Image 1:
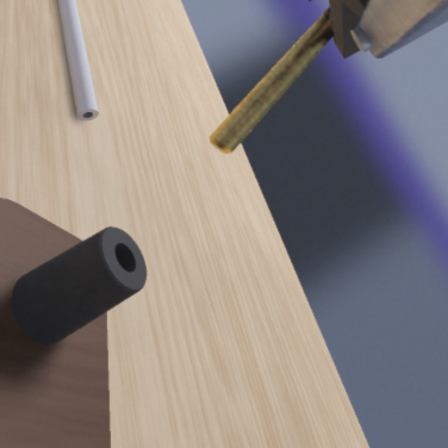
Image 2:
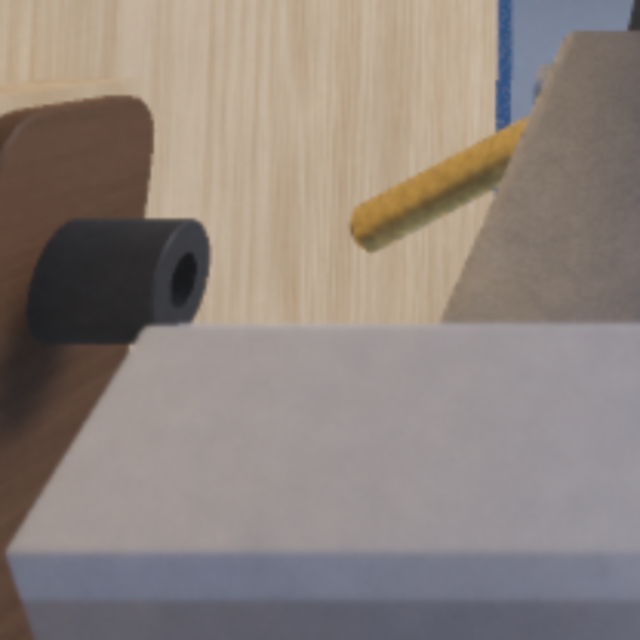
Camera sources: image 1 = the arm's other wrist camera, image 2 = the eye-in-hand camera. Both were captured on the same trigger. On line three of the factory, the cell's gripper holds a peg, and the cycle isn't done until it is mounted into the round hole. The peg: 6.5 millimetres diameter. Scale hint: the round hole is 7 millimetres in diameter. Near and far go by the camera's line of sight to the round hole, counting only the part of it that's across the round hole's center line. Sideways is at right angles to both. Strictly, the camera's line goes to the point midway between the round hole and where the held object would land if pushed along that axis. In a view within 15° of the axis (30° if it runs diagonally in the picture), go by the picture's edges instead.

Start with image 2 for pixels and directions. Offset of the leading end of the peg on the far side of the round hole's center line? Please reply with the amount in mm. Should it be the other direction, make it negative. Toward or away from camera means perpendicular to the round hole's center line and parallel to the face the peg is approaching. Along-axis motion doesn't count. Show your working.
Image 2: tip at (359, 232), round hole at (183, 280)
Image 1: tip at (217, 148), round hole at (125, 257)
Let g be the gap along the axis, d the offset away from image 2's camera, and s the offset downward in image 2
s ≈ -5.8 mm
In image 2 it looks 19.8 mm out along the axis: 0.9 g + 0.43 d + 0.01 s = 19.8
In image 1 it looks -10.9 mm across the axis (down is positive): 0.81 d + 0.59 s = -10.9
Solving: g = 26.5 mm, d = -9.2 mm
Answer: -9.2
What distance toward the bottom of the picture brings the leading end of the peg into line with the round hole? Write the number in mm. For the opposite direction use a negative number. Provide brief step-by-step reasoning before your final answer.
Tip at (359, 232), round hole at (183, 280)
Gap along the axis ≈ 26.3 mm
Pushed straight in, it lands at (160, 232)
Its miss has a component of 49.0 px toward the top of the picture
Scale that way ≈ 8.38 px/mm
Offset = 49.0 / 8.38 = 5.8 mm
Answer: 5.8
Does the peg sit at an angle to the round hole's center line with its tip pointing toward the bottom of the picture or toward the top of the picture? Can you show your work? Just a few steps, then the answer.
Tip at (359, 232)
20 mm back along its center line: (494, 161)
If it were straight, that would be at (510, 232)
The difference has a component of 70.9 px toward the top of the picture
At about 8.21 px/mm, that's 70.9 / 8.21 = 8.6 mm
Its rear end leans asin(8.6 / 20) = 25° that way, so its tip points toward the bottom of the picture
Answer: Down
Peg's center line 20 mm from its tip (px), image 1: (274, 84)
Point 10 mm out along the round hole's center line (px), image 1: (171, 229)
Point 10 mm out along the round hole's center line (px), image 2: (256, 280)
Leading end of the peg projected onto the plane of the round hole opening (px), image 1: (100, 214)
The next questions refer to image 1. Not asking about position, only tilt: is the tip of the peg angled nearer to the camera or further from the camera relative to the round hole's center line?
Nearer
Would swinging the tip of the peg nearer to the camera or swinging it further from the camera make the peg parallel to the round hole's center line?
Further
